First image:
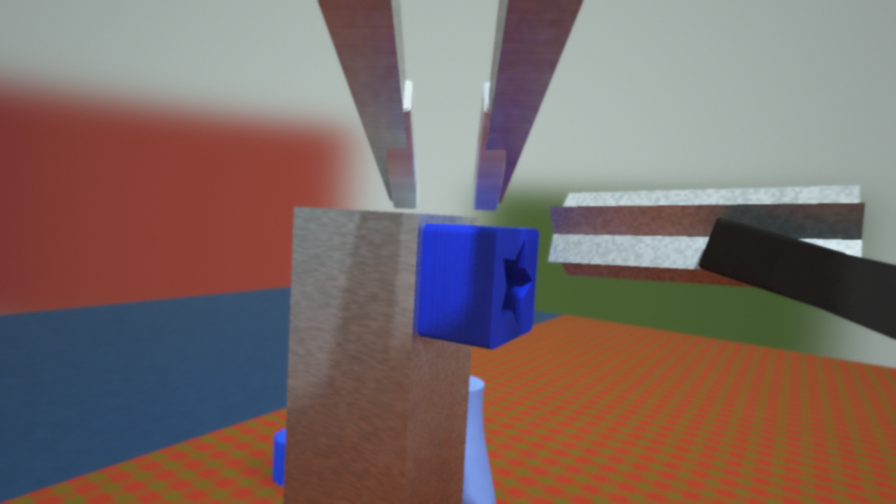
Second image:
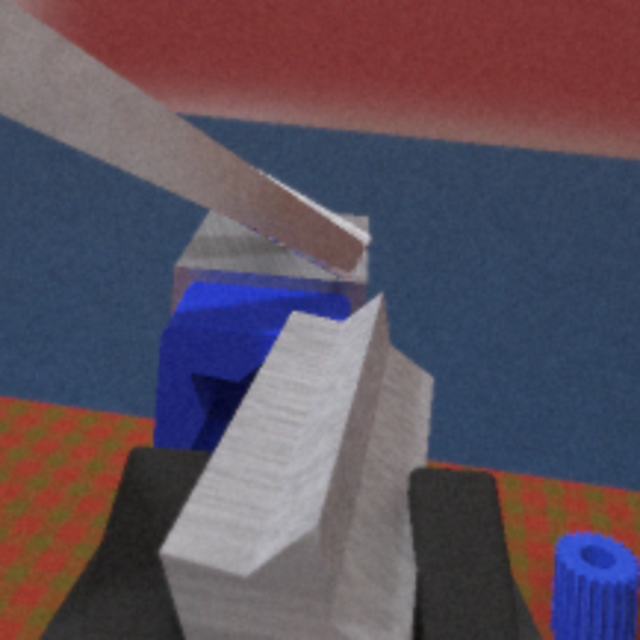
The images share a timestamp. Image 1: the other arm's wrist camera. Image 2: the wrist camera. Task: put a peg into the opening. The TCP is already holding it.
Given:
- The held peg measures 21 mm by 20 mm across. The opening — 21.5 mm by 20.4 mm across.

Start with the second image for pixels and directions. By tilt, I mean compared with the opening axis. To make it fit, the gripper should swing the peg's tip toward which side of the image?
Left
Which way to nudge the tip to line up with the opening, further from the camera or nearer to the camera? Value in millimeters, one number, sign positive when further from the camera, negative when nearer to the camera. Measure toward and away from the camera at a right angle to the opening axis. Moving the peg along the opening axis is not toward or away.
+13.6
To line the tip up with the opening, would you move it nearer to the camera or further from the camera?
Further
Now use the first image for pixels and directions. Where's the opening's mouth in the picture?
[516, 284]
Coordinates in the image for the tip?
[562, 234]
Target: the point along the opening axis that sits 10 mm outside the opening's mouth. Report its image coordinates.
[558, 289]
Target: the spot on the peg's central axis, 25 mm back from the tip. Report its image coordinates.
[669, 236]
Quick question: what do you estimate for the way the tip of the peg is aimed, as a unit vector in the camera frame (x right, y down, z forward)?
[-0.83, -0.04, 0.56]
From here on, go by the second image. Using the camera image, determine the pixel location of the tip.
[352, 366]
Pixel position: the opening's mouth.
[248, 424]
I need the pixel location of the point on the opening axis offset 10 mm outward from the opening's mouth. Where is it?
[237, 462]
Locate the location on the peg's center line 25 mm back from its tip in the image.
[326, 453]
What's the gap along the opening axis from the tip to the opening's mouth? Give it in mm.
6.0 mm
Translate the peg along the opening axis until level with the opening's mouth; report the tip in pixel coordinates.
[354, 348]
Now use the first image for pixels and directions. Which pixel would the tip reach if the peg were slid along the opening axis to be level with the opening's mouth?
[540, 232]
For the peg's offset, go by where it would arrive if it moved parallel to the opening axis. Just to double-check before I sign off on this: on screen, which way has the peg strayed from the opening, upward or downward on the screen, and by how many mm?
Upward, 13.2 mm
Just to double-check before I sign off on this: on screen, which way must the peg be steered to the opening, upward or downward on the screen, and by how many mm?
Downward, 13.2 mm
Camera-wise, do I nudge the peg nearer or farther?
nearer
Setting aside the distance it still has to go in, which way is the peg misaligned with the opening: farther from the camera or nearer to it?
Farther
